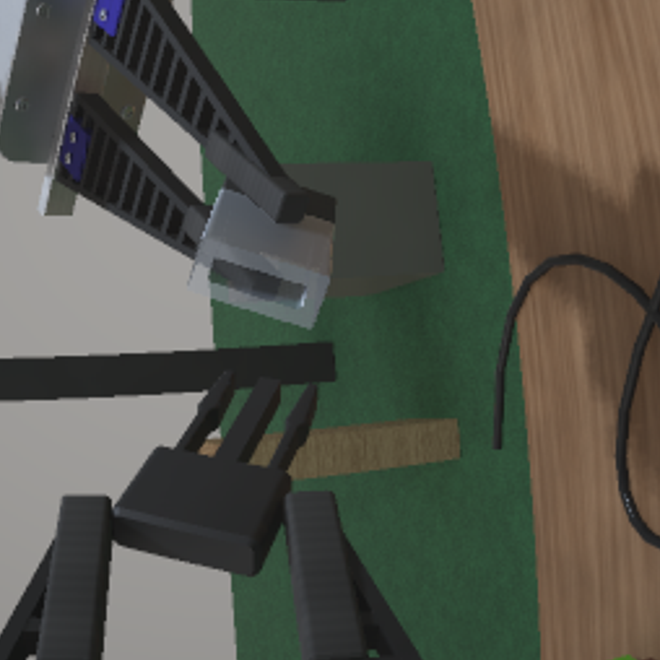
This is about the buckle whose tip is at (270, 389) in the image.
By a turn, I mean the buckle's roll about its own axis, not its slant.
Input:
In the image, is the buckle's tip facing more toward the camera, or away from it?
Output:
away
